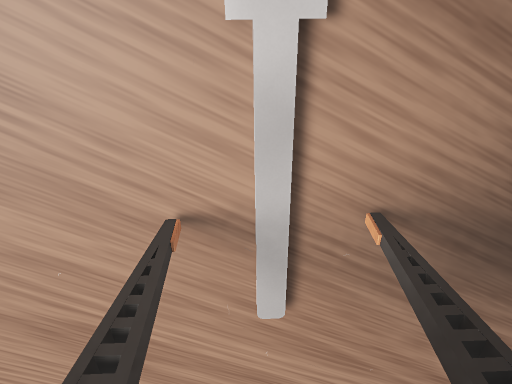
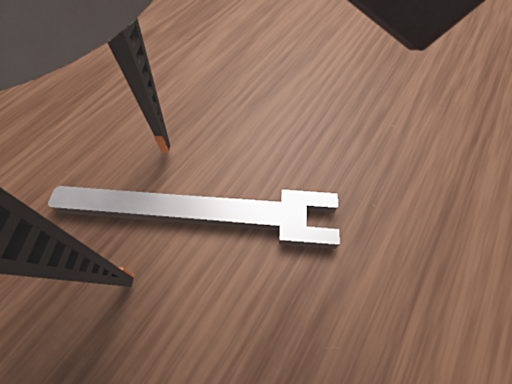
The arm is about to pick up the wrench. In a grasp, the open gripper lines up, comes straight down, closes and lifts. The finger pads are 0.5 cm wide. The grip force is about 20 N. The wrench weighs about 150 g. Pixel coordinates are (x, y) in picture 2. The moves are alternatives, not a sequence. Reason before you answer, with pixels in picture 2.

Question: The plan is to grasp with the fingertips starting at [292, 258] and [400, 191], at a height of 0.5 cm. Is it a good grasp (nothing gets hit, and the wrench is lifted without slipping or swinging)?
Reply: Way in: clear.
The fingers overlap it by 0.3 cm from their tips.
They only catch its edge, so the first finger pushes it aside.
Answer: No.

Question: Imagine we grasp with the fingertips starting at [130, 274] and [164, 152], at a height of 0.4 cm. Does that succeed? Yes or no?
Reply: Way in: clear.
The fingers overlap it by 0.3 cm from their tips.
Width at the pads: 1.2 cm
Once gripped, the pads press on it head-on.
Weight: about 150 g
Center of mass: [206, 210], 3.2 cm horizontally from the middle of where it's gripped
The pads can hold that.
Answer: Yes

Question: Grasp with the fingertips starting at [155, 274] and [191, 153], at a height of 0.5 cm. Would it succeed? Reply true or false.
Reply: Way in: clear.
The fingers overlap it by 0.3 cm from their tips.
Width at the pads: 1.3 cm
Once gripped, the pads press on it head-on.
Weight: about 150 g
Center of mass: [206, 210], 1.7 cm horizontally from the middle of where it's gripped
The pads can hold that.
Answer: true
